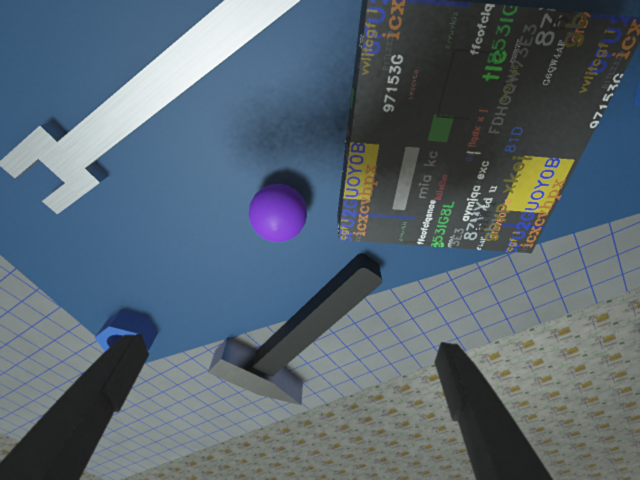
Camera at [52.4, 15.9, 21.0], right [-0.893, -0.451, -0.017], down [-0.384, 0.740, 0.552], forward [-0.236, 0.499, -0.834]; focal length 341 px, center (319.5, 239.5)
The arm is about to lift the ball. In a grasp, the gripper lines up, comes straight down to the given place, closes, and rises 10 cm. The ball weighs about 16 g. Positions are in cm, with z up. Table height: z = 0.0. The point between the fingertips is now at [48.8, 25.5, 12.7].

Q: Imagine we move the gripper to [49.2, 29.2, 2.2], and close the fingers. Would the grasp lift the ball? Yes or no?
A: No

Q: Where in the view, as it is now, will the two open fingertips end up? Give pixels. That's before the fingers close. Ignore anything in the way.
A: [198, 248] and [356, 252]

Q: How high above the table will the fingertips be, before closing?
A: 2.2 cm

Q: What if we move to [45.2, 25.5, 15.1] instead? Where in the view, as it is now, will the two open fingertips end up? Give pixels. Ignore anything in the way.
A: [224, 432] and [543, 441]

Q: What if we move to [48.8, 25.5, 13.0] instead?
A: [143, 348] and [438, 356]

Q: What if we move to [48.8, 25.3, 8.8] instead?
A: [185, 271] and [416, 277]

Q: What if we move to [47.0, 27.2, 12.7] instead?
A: [183, 381] and [448, 388]

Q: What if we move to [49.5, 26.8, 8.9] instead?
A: [163, 289] and [388, 295]

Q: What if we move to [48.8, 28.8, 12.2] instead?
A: [136, 378] and [386, 385]
